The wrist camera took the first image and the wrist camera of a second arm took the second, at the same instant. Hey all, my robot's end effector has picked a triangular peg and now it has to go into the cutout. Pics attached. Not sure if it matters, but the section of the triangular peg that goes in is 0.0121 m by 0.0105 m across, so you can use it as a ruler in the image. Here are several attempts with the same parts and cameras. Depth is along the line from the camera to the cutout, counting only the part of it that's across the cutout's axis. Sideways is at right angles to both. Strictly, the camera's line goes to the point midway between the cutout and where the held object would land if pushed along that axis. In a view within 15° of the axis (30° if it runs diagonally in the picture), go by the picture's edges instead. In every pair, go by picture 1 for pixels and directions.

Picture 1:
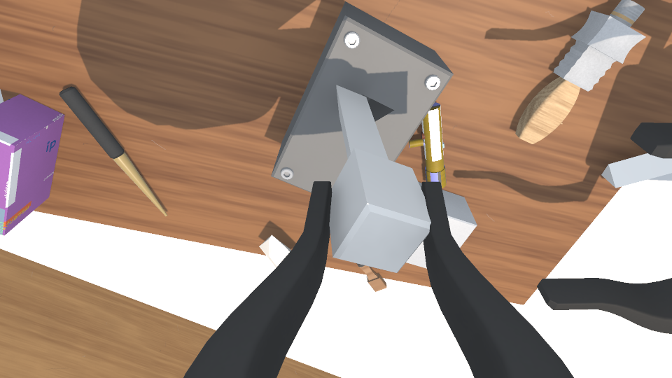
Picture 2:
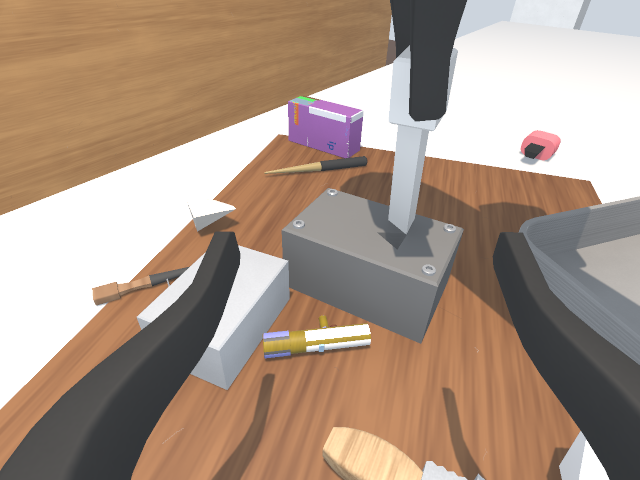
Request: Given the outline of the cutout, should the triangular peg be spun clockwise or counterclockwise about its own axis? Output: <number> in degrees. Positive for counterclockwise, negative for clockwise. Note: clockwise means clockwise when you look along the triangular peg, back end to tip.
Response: -2
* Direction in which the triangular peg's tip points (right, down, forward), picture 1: [-0.08, -0.61, 0.79]

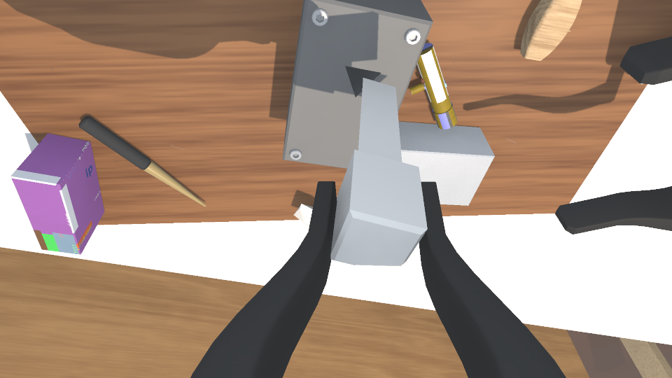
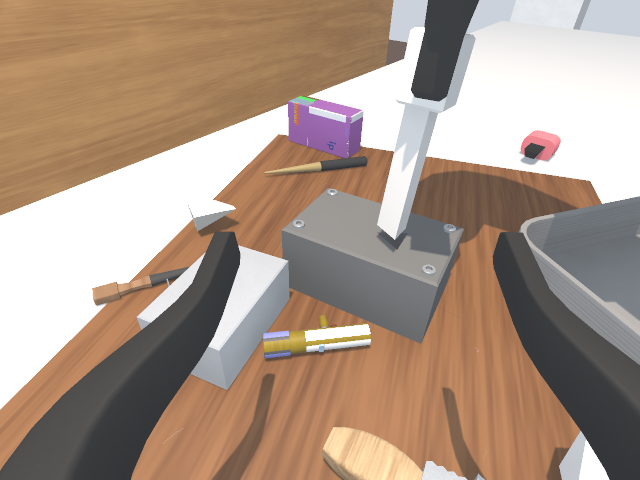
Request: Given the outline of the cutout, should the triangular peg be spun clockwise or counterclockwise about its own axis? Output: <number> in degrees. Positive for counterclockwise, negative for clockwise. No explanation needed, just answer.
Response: 3
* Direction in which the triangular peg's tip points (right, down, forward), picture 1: [0.08, -0.66, 0.75]

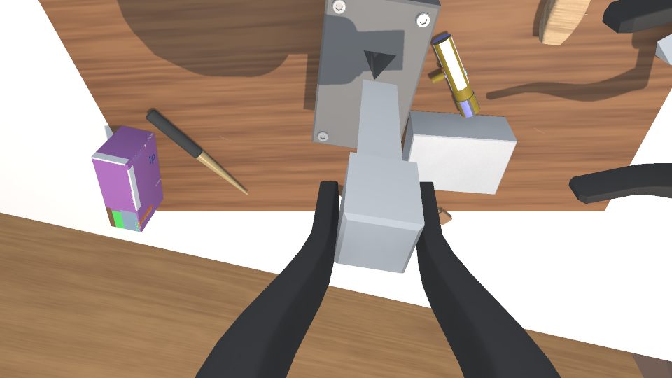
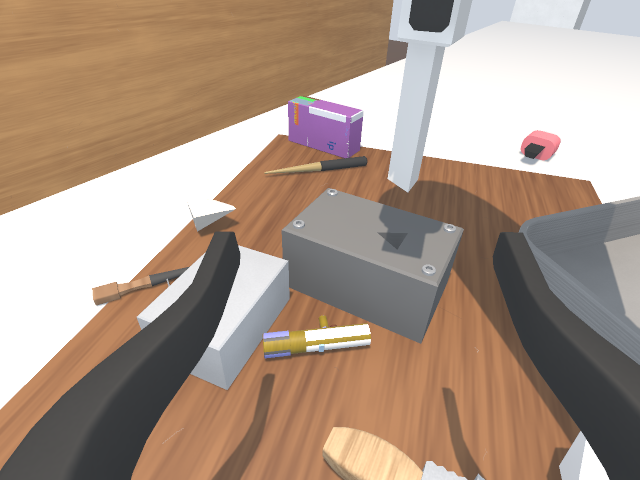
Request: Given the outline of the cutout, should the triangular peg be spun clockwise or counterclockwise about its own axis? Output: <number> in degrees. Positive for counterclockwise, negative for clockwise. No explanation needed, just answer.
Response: 0
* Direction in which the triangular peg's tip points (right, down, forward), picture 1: [0.09, -0.66, 0.75]

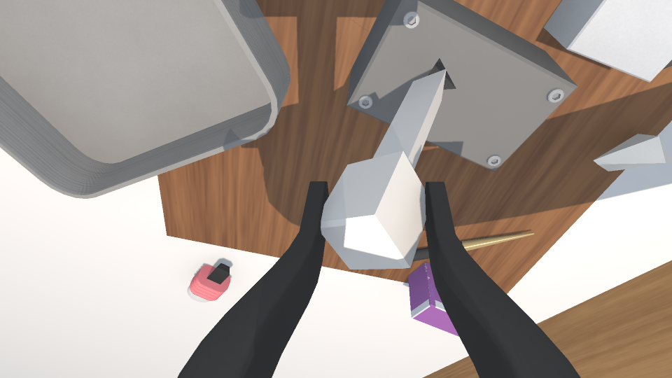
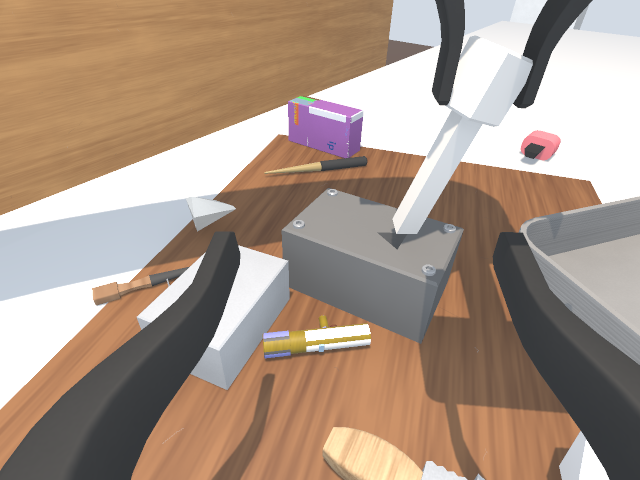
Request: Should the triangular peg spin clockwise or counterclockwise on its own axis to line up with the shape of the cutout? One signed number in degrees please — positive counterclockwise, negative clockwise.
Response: 33
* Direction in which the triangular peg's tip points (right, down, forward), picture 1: [0.39, -0.67, 0.63]
